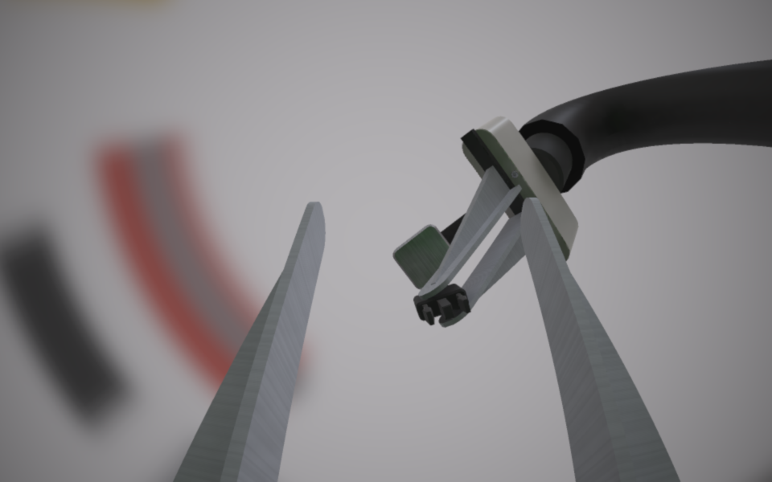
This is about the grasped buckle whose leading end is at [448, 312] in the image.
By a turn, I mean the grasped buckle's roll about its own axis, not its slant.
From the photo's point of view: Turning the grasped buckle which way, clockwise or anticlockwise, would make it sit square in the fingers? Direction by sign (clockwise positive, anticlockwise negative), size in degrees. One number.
-19
